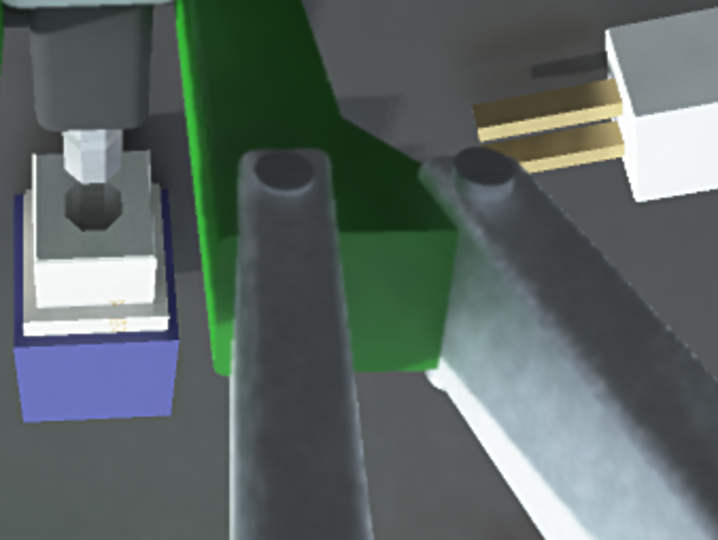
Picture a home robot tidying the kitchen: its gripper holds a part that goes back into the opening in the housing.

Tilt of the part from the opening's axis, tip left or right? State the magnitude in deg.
0°

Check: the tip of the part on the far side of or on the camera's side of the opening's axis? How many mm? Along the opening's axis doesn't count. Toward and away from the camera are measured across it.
0.2 mm to the camera's side

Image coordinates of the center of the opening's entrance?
[93, 204]

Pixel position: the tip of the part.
[92, 158]

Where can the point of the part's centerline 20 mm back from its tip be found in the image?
[91, 76]

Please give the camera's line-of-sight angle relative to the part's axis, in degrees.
28

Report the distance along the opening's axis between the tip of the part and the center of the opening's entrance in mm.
13.2 mm

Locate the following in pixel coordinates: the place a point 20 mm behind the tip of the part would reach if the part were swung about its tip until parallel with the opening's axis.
[91, 76]

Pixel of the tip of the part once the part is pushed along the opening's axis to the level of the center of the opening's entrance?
[93, 205]

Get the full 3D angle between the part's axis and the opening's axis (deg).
0
